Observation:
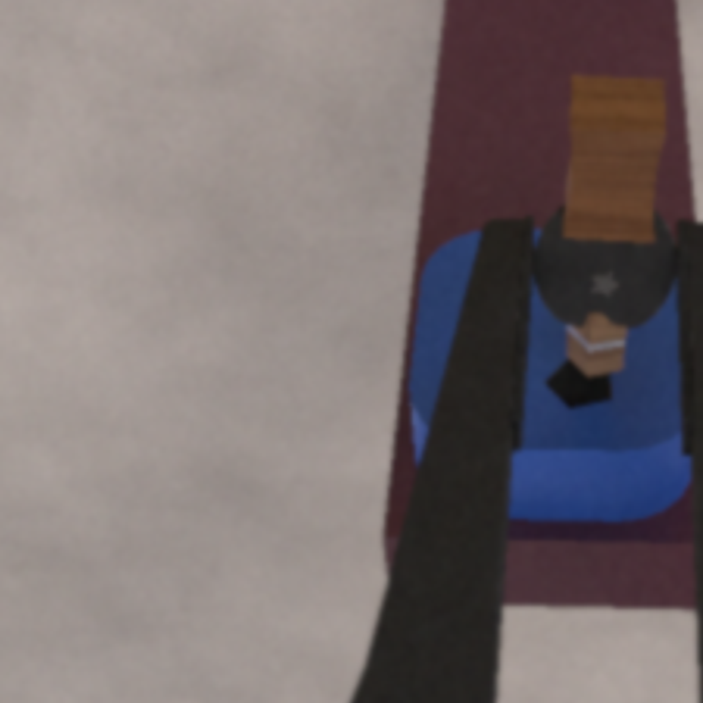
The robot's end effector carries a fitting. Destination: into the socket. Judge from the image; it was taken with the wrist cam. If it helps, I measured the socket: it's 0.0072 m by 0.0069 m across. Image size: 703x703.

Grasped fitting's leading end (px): [597, 357]
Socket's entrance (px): [581, 382]
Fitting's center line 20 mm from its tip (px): [609, 207]
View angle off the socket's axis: 42.0°
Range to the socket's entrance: 16.2 cm
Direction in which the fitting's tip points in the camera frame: [-0.02, 0.77, 0.64]
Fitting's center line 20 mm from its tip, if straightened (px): [603, 213]
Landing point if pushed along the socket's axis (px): [595, 390]
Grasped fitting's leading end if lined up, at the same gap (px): [582, 349]
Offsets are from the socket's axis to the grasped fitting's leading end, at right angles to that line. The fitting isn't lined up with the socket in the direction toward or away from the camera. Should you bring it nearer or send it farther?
Farther
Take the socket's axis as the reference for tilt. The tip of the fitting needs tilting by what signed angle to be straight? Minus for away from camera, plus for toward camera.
-2.9°
